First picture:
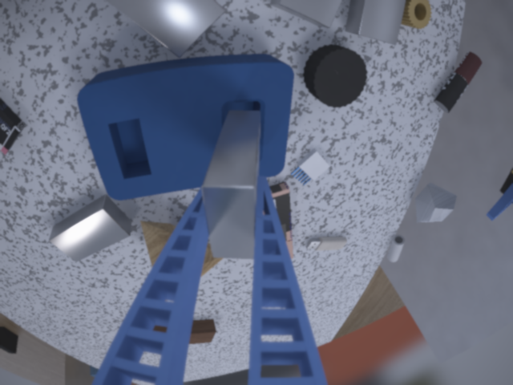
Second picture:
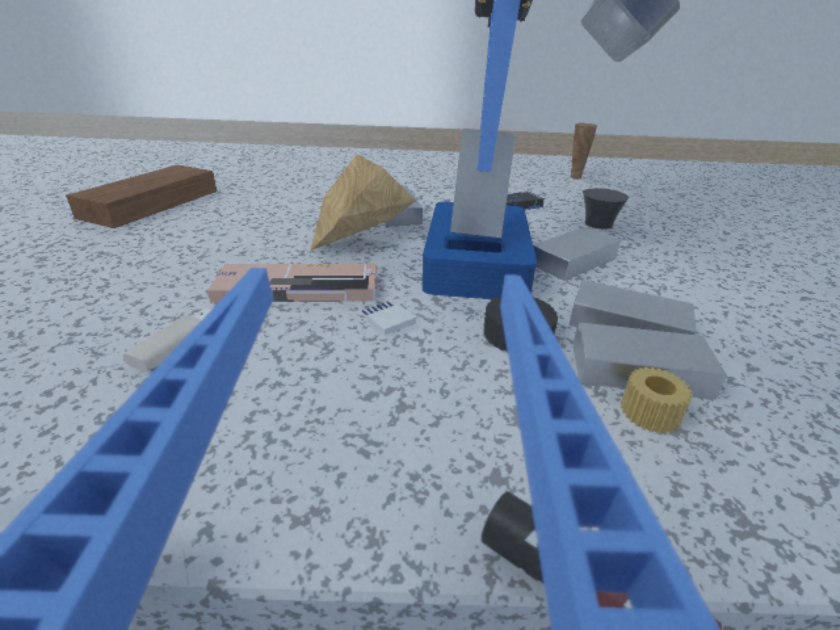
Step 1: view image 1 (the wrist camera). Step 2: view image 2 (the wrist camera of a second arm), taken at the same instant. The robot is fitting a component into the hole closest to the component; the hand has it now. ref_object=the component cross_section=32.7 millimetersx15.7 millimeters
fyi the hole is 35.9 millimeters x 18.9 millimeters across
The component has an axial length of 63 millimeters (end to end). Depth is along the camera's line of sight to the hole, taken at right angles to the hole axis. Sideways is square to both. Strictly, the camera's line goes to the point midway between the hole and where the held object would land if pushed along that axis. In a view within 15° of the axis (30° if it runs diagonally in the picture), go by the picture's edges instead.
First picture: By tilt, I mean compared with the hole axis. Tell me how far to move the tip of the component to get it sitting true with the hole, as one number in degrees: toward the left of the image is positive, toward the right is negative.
15°
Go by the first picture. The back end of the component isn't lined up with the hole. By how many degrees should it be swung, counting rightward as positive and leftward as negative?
+15°
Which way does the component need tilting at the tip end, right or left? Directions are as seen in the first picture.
Left
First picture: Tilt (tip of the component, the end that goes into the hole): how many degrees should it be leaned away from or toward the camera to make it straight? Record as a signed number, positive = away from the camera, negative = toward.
-10°
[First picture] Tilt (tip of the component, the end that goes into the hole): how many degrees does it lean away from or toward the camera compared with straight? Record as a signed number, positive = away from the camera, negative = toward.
10°
